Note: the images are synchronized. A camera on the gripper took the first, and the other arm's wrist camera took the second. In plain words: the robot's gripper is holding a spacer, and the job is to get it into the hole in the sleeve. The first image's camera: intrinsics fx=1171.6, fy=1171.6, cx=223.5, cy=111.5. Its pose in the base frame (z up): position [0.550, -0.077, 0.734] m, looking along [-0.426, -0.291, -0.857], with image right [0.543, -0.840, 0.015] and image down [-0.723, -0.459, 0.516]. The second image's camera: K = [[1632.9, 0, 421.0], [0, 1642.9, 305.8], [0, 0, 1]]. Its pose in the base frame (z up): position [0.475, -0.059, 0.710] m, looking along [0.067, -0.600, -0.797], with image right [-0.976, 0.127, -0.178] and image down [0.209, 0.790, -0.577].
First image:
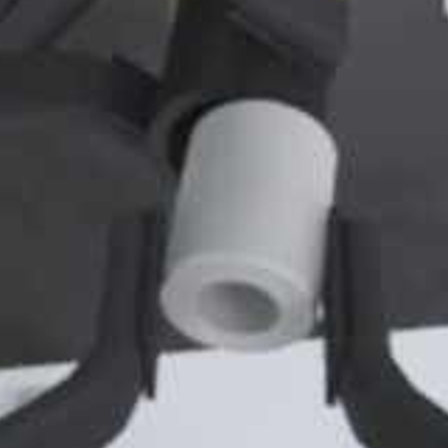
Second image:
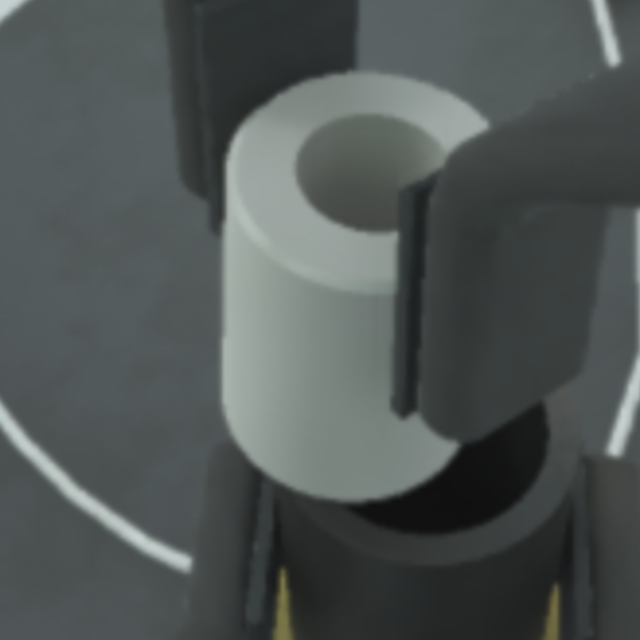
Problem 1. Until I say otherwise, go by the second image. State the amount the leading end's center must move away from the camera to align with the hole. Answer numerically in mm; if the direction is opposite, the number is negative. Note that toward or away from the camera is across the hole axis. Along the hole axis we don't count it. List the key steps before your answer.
The second image: leading end at (347,391), hole at (427,427)
The first image: leading end at (262,153), hole at (235,153)
Let g be the gap along the axis, d the offset away from the second image's camera, and s the offset to the right in the second image
s ≈ -5.7 mm
In the second image it looks 2.2 mm out along the axis: 0.55 g + 0.84 d + 0.04 s = 2.2
In the first image it looks 3.2 mm across the axis (right is positive): 0.82 d - 0.57 s = 3.2
Solving: g = 4.5 mm, d = -0.1 mm
Answer: 0.1

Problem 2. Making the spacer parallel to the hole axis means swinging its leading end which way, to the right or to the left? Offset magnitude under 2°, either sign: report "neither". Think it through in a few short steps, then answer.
Leading end at (347,391)
20 mm back along its center line: (370,203)
If it were straight, that would be at (344,203)
The difference has a component of 26.3 px to the right
At about 16.55 px/mm, that's 26.3 / 16.55 = 1.6 mm
Its rear end leans asin(1.6 / 20) = 5° that way, so its leading end points to the left
Answer: Right
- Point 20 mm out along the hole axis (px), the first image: (219,273)
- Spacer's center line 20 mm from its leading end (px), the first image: (240,286)
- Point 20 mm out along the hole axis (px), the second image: (436,251)
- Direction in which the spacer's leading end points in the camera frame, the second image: [-0.11, 0.61, 0.79]
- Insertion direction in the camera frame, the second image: [-0.03, 0.61, 0.79]
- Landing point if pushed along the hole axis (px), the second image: (348,426)
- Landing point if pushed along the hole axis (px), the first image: (265,128)
